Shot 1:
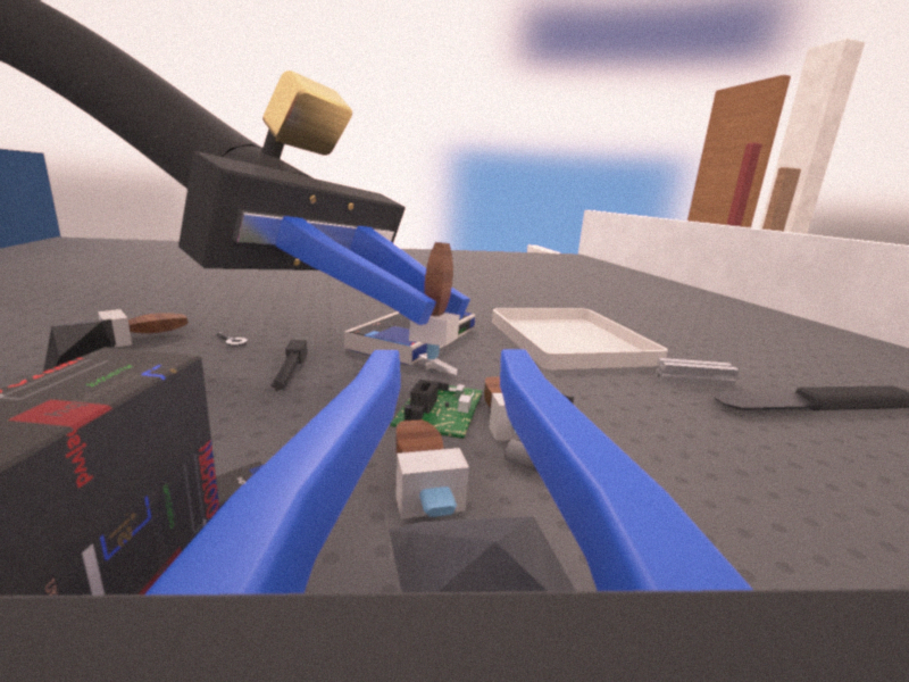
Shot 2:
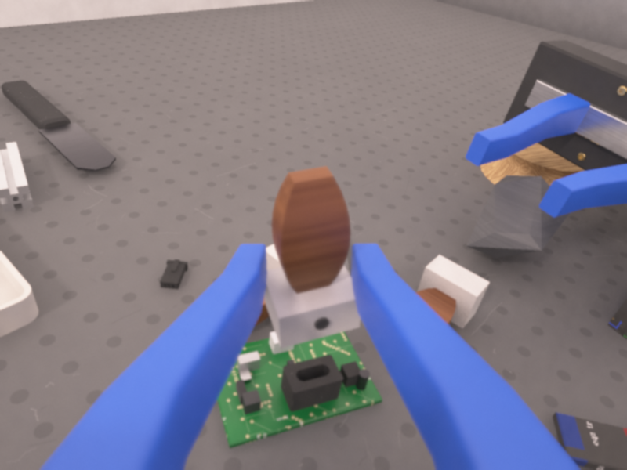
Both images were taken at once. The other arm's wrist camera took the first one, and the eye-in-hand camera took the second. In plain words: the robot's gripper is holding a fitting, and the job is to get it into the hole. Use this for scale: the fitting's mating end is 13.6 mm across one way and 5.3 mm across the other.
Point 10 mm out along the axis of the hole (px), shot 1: (425, 372)
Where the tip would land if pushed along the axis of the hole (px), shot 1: (431, 386)
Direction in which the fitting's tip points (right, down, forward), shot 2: [0.00, 0.77, 0.63]
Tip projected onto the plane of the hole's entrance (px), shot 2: (305, 366)
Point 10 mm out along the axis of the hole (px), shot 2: (316, 356)

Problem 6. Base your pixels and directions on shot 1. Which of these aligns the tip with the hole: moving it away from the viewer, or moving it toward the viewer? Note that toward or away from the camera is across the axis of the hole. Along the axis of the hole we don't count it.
Toward
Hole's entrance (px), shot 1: (424, 386)

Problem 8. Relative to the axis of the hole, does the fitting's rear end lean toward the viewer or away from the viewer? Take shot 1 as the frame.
Away

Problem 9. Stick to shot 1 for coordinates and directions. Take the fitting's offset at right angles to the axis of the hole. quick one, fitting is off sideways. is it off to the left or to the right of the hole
to the right

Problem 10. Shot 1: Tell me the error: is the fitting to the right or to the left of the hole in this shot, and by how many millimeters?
To the right, 3.9 millimeters
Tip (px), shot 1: (432, 357)
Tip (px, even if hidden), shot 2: (310, 334)
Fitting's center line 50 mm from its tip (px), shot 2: (310, 230)
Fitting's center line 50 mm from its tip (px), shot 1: (439, 276)

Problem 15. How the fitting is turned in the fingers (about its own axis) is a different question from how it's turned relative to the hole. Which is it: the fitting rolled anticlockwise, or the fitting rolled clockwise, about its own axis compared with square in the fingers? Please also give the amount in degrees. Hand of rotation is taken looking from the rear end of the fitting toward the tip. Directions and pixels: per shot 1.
Anticlockwise, 18 deg
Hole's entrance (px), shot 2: (313, 372)
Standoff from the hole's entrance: 19.3 mm
